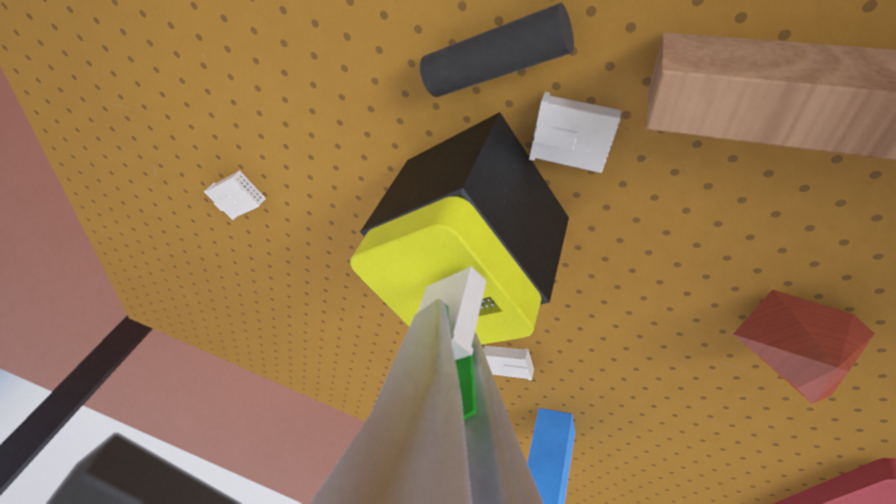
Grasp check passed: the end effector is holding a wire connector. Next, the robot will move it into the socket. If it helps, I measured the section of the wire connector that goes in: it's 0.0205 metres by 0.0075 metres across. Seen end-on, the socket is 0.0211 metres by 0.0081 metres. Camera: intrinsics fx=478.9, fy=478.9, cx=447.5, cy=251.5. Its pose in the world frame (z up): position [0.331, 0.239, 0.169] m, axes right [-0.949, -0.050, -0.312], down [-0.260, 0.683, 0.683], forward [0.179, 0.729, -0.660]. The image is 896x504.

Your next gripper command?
Swing the wire connector's rear end 5° left, pivoting on its leading end. Turn it 5° clockwise, as seen from its rear end. Shift the wire connector 8.7 mm right and 14.5 mm to the far side. Then push it straight in.
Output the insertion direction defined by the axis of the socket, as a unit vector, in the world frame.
[0.00, 0.00, -1.00]
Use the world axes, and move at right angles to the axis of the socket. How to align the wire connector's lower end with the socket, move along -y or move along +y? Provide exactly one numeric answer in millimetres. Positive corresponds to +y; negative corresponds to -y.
15.7
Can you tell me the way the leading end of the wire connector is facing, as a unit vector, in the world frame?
[0.09, 0.00, -1.00]
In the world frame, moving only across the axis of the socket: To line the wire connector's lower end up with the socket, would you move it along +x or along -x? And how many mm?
6.4 mm -x
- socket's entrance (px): (472, 309)
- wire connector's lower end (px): (455, 283)
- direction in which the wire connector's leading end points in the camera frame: [0.22, -0.70, 0.68]
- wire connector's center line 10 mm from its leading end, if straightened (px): (446, 306)
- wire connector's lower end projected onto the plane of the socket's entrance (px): (458, 276)
